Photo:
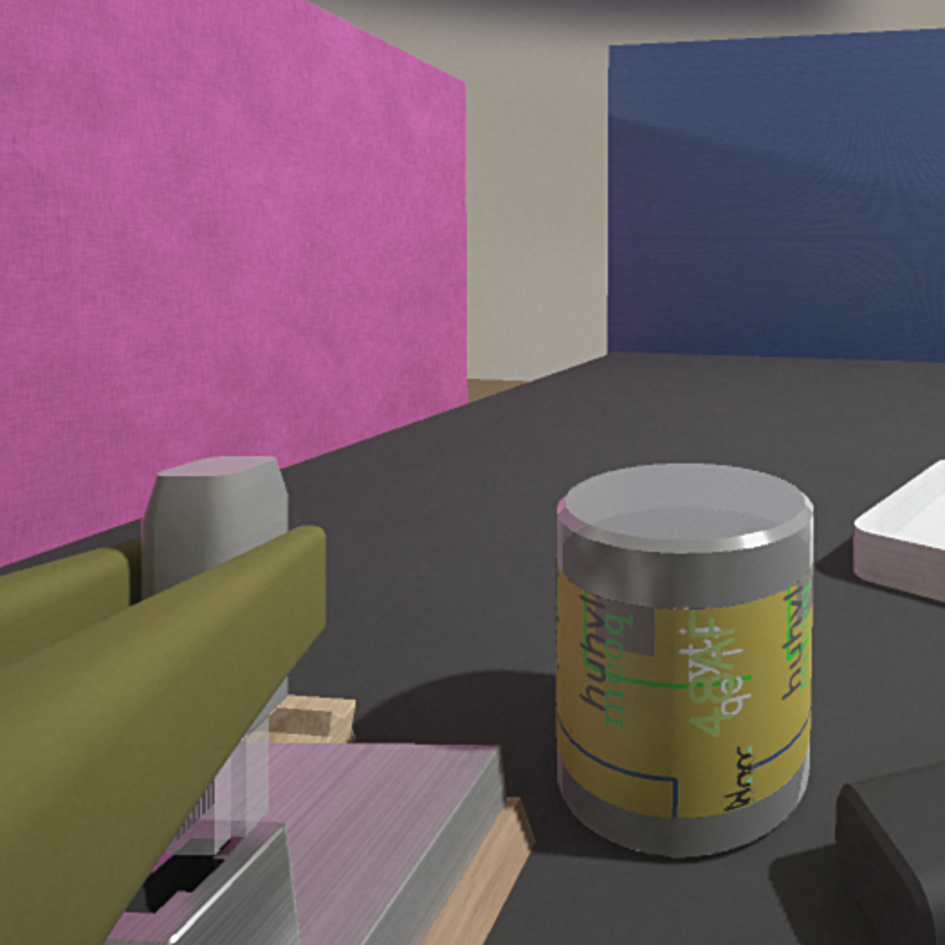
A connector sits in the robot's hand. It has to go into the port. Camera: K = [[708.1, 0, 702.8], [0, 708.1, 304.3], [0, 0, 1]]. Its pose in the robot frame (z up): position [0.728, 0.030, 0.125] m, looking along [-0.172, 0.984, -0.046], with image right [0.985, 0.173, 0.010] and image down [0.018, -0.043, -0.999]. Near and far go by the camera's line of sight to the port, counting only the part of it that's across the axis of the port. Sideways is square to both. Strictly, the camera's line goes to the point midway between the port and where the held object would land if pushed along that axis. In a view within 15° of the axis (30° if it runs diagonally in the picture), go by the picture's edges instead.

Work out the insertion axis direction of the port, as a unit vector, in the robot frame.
[0.12, 0.00, -0.99]
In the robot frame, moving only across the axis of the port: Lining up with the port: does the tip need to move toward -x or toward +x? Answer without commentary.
-x
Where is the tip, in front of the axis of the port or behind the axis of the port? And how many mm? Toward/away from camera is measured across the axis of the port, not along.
1.5 mm behind
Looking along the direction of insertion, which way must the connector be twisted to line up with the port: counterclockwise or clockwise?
clockwise
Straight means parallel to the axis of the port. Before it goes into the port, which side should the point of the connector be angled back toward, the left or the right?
It should be angled back toward the right.
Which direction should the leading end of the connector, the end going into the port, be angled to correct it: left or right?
right
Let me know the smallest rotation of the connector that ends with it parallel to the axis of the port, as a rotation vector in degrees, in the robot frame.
[2, -6, 0]
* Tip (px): [219, 824]
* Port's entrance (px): [174, 873]
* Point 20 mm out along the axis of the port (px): [156, 730]
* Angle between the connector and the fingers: 90°
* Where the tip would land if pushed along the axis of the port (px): [221, 844]
